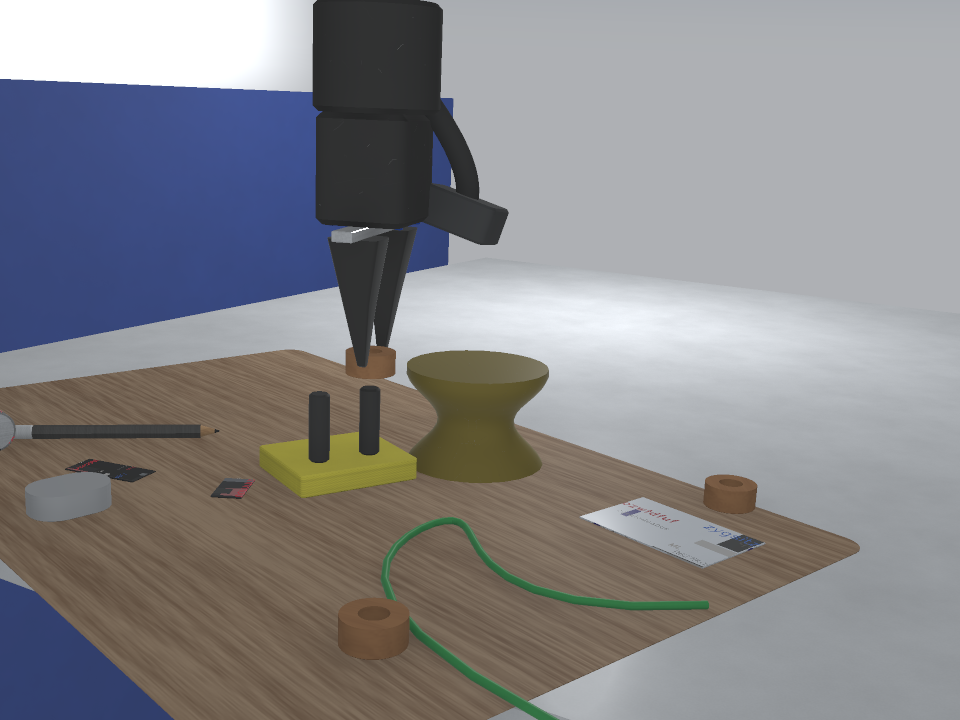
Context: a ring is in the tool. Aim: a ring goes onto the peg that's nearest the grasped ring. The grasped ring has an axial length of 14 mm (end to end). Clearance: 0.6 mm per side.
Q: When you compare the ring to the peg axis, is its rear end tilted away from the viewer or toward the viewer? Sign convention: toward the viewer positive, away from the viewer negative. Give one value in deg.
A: 0.0

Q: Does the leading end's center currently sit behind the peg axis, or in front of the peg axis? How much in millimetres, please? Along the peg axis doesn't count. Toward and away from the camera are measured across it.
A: Unclear from this view: somewhere between 4.0 mm in front and 6.0 mm behind. A closer look or another angle would help.
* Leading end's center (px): x=370, y=373
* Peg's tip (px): x=370, y=387
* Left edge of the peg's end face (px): x=361, y=387
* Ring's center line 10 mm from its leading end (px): x=370, y=356
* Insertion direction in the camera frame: [-0.04, 0.97, 0.23]
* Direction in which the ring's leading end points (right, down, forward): [-0.04, 0.97, 0.23]
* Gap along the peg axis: 8.8 mm
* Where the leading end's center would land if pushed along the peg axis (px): x=370, y=387
